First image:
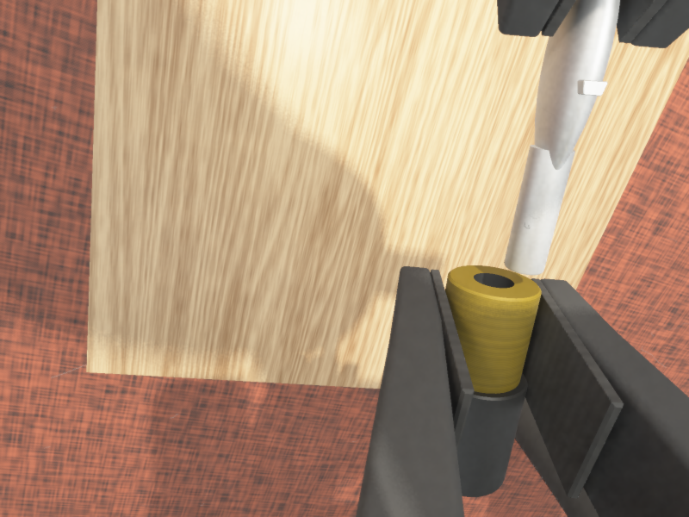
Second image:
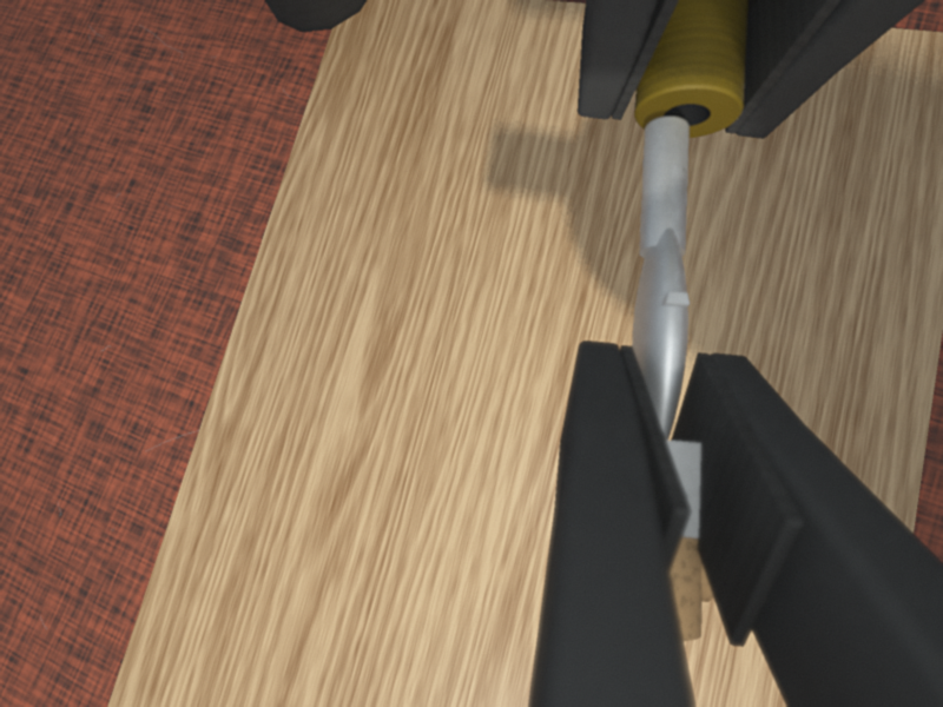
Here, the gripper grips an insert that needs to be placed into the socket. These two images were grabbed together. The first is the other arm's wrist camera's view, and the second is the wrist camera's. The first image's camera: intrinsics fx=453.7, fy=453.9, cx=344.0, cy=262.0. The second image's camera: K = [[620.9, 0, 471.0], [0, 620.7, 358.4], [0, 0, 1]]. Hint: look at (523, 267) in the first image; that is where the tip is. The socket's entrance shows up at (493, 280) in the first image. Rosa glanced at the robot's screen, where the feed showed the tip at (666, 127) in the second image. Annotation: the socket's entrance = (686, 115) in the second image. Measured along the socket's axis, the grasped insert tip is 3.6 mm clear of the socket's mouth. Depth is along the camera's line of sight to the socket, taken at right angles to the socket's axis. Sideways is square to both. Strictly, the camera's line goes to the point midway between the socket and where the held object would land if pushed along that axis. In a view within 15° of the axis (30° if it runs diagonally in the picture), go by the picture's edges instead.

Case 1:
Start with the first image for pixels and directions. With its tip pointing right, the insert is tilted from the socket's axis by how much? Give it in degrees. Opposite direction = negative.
-1
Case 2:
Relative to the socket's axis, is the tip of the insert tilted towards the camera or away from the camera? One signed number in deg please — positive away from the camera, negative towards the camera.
3
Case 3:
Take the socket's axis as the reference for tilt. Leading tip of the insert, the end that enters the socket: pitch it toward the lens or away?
Toward the lens
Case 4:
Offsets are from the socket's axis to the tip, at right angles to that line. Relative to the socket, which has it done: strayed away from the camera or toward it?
toward
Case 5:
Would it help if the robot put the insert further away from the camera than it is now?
Yes
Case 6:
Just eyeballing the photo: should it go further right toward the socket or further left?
It should go further left.
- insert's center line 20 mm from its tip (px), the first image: (551, 150)
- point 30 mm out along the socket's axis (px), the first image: (529, 105)
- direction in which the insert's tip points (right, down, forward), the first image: [-0.07, 0.92, 0.39]
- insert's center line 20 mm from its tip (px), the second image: (662, 250)
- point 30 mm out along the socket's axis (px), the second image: (675, 299)
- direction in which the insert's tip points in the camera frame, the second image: [0.09, -0.98, 0.17]
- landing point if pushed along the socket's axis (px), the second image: (668, 105)
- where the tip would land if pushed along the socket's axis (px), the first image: (519, 286)
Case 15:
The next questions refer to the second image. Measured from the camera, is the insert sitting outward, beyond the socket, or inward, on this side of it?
Inward
